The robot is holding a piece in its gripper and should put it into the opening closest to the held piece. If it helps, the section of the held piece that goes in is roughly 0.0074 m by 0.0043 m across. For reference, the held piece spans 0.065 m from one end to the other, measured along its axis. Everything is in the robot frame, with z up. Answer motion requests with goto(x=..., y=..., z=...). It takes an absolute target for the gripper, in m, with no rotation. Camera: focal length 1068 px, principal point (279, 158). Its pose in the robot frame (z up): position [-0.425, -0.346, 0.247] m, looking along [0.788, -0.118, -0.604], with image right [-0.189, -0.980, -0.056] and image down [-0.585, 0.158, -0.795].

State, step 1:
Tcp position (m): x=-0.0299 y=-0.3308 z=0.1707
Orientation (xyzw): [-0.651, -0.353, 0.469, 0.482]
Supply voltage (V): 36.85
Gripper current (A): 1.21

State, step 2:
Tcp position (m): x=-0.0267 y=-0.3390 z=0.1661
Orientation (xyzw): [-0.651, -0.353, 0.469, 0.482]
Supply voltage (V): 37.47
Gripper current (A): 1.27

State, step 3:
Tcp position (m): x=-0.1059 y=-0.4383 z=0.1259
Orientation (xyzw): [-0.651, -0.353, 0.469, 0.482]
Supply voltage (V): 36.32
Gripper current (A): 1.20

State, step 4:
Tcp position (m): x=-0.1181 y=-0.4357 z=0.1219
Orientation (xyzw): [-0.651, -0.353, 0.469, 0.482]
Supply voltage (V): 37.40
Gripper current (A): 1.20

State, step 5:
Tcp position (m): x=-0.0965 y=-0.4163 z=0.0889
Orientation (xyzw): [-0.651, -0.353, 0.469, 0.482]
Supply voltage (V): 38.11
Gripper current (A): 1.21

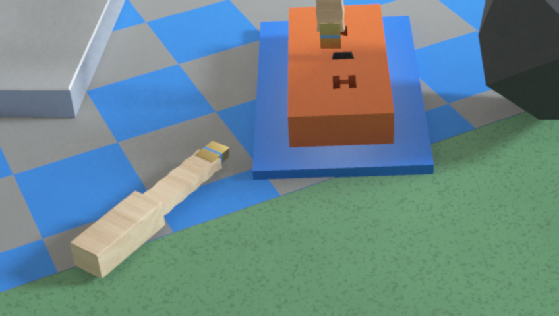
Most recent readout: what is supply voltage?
38.11 V
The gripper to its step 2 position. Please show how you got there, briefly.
Now at x=-0.0965 y=-0.4163 z=0.0889
Move by x=0.0698 y=0.0773 z=0.0772
x: -0.0965 + 0.0698 = -0.0267
y: -0.4163 + 0.0773 = -0.3390
z: 0.0889 + 0.0772 = 0.1661
So: goto(x=-0.0267, y=-0.3390, z=0.1661)
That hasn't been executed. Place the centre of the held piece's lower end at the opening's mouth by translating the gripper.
goto(x=-0.0966, y=-0.4202, z=0.0848)
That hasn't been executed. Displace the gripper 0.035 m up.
goto(x=-0.0965, y=-0.4163, z=0.1239)
